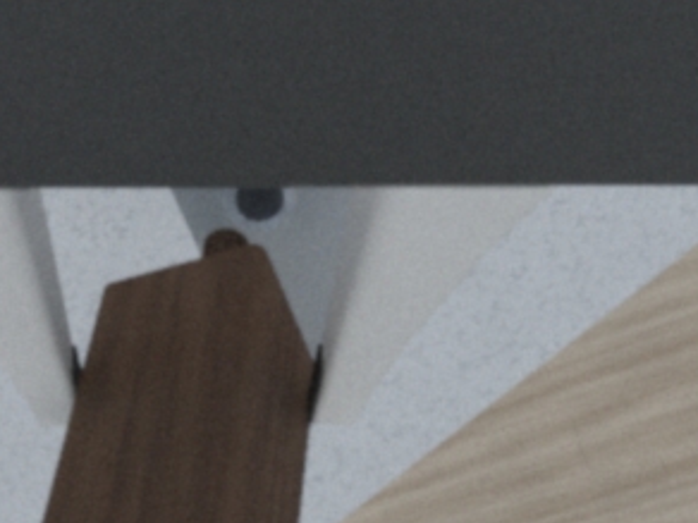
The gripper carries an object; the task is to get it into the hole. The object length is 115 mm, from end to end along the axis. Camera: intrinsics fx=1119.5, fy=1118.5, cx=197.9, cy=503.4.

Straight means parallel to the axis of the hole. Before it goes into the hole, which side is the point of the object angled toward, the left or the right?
It's angled toward the right.
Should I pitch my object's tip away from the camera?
Yes.
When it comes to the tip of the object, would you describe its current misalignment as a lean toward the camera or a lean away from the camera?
Toward
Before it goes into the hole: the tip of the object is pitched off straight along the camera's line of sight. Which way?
Toward the lens
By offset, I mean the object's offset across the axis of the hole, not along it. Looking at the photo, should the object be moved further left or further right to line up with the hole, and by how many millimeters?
Further right, 6 mm
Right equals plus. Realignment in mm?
6 mm
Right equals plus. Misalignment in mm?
-6 mm
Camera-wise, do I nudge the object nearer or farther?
nearer
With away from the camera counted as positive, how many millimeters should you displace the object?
-2 mm
